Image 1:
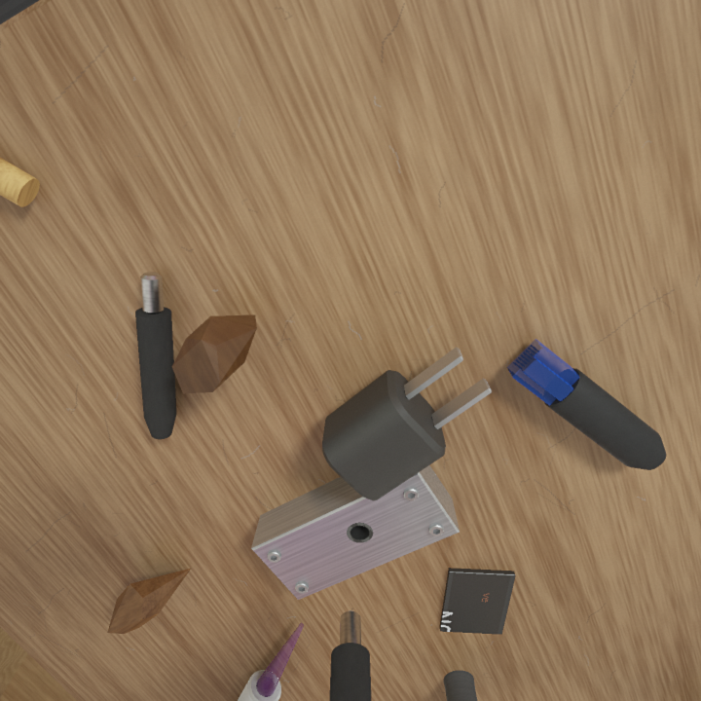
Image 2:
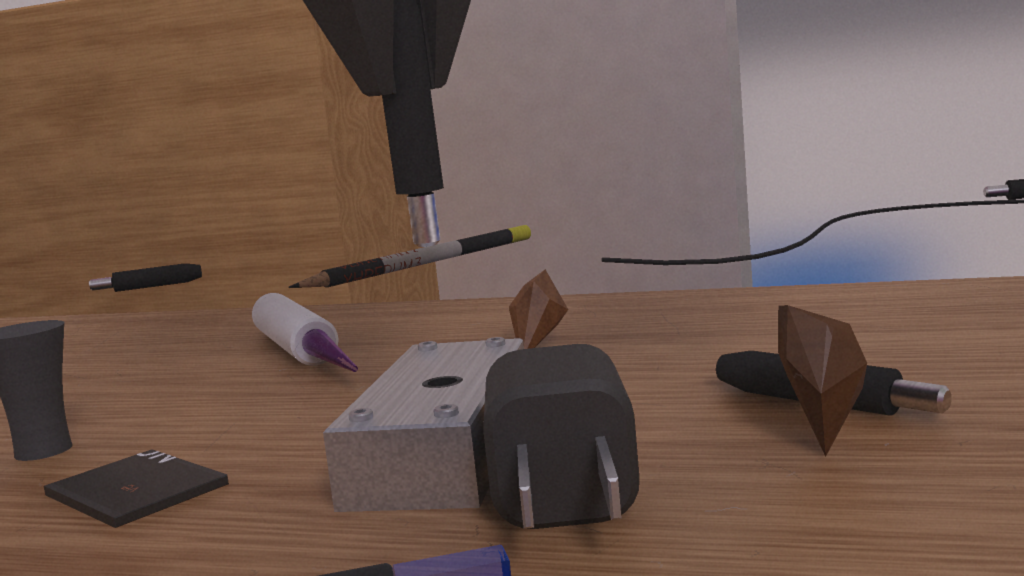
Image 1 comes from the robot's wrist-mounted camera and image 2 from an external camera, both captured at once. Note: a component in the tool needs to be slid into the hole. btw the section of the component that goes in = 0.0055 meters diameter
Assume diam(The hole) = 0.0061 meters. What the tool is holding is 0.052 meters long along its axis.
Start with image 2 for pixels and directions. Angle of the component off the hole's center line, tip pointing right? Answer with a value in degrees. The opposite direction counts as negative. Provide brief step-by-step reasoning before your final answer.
Tip at (427, 245)
30 mm back along its center line: (406, 93)
If it were straight, that would be at (409, 93)
The difference has a component of 3.3 px left
At about 5.15 px/mm, that's 3.3 / 5.15 = 0.6 mm
Its back end leans asin(0.6 / 30) = 1° that way, so its tip points right
=> 1

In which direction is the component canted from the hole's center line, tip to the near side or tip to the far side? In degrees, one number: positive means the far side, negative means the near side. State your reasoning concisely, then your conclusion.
If it were straight, the component would be seen about 83° from end-on
It's seen about 81° from end-on
Its back end leans 83 - 81 = 2° to the near side, so its tip points to the far side
=> 2

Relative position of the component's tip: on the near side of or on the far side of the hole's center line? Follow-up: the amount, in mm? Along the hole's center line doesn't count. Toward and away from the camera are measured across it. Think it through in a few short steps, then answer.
Image 2: tip at (427, 245), hole at (442, 381)
Image 1: tip at (350, 615), hole at (359, 532)
Let g be the gap along the axis, d the offset away from image 2's camera, and s the offset to the right in image 2
s ≈ 0.3 mm
In image 2 it looks 27.5 mm out along the axis: 0.96 g + 0.26 d = 27.5
In image 1 it looks -2.1 mm across the axis (right is positive): -0.68 d - 0.73 s = -2.1
Solving: g = 27.9 mm, d = 2.8 mm
=> far side, 2.8 mm
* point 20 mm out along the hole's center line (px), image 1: (358, 586)
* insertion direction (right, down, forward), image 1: [0.03, -0.41, 0.91]
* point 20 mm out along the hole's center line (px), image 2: (431, 285)
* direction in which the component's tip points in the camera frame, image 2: [0.12, 0.97, 0.20]
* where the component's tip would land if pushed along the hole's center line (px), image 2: (443, 378)
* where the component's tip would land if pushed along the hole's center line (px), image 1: (353, 537)
